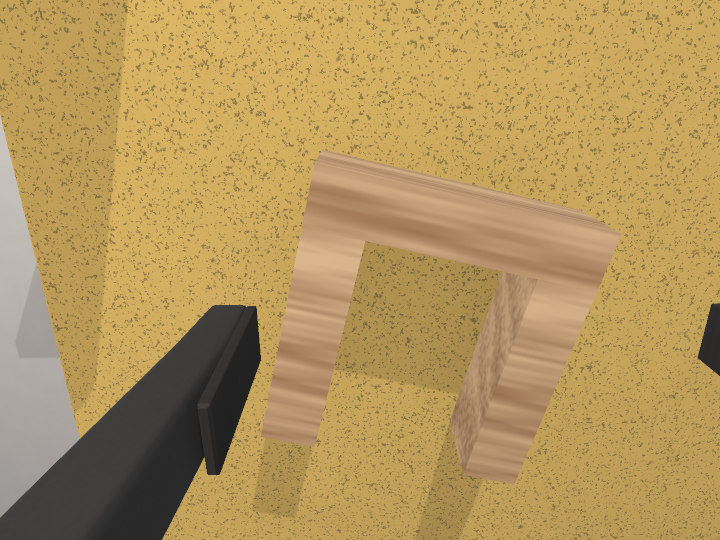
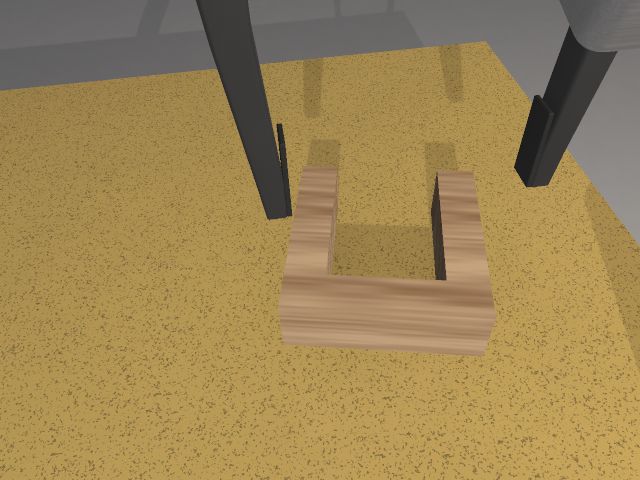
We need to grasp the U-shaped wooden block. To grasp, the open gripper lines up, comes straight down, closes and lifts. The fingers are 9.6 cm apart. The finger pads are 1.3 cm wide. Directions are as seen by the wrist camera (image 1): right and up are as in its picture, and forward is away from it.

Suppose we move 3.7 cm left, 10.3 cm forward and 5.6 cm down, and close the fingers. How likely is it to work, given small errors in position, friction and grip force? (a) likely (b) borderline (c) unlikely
c

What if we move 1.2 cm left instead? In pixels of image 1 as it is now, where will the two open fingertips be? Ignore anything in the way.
[204, 332] and [648, 330]

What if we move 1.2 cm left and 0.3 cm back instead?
[199, 334] and [655, 332]

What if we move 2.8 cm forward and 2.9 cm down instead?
[279, 426] and [633, 425]

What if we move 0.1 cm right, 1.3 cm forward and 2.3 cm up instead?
[273, 229] and [668, 227]
